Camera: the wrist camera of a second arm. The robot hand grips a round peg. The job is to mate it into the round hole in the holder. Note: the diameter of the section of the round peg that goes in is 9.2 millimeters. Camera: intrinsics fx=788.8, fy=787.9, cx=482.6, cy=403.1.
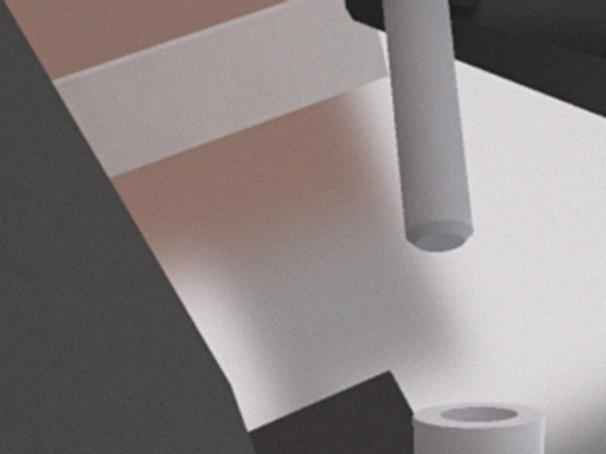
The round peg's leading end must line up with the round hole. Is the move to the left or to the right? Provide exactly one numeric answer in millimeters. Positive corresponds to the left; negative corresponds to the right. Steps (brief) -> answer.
Tip at (440, 243), round hole at (478, 414)
Gap along the axis ≈ 23.2 mm
Pushed straight in, it lands at (443, 413)
Its miss has a component of 35.4 px to the left
Scale that way ≈ 7.23 px/mm
Offset = 35.4 / 7.23 = 4.9 mm
=> -4.9
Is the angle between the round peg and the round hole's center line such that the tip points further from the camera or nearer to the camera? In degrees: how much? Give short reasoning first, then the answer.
If it were straight, the round peg would be seen about 91° from end-on
It's seen about 112° from end-on
Its back end leans 112 - 91 = 21° further from the camera, so its tip points nearer to the camera
=> nearer, 21°
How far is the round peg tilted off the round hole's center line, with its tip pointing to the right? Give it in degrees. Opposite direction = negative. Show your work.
Tip at (440, 243)
30 mm back along its center line: (419, 41)
If it were straight, that would be at (436, 1)
The difference has a component of 20.5 px to the left
At about 7.51 px/mm, that's 20.5 / 7.51 = 2.7 mm
Its back end leans asin(2.7 / 30) = 5° that way, so its tip points to the right
=> 5
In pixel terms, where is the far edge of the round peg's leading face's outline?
(442, 252)
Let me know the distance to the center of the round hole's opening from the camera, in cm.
10.9 cm
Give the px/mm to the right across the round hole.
7.3
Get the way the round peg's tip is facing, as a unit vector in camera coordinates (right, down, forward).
[0.11, 0.98, -0.17]
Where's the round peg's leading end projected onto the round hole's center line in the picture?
(477, 242)
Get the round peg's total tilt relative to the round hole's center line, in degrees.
21°
